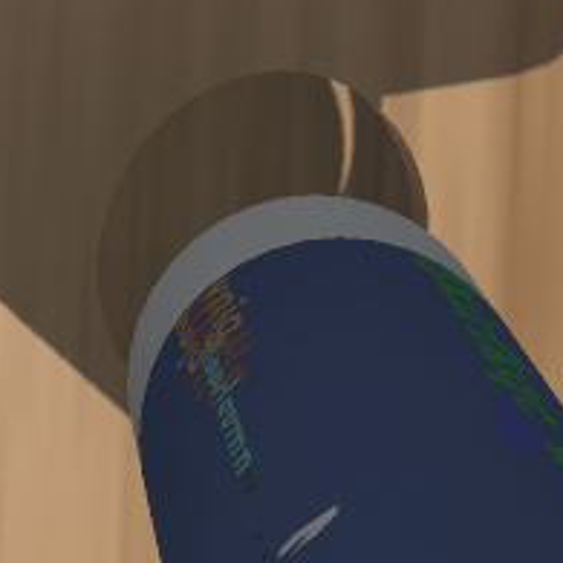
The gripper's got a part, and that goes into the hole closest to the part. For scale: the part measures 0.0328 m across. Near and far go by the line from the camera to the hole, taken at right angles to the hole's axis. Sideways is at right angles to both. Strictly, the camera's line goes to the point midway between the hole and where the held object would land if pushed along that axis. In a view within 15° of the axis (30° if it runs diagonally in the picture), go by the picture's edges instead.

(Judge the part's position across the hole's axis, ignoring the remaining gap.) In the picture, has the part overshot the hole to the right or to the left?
It has overshot to the left.

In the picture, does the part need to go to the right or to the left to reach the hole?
It needs to go to the right.

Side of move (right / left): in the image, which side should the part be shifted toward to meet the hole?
Right

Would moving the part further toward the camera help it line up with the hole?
Yes

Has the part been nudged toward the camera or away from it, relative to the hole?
Away from it

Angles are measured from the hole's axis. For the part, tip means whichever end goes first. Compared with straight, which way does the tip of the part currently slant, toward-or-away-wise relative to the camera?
Away from the camera

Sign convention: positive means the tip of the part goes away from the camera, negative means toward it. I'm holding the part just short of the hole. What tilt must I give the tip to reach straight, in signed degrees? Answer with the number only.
-9.2

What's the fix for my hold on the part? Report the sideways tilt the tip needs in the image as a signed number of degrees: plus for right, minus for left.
-9.8°

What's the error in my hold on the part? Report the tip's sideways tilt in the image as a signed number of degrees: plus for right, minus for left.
9.8°

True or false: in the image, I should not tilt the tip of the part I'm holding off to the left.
False
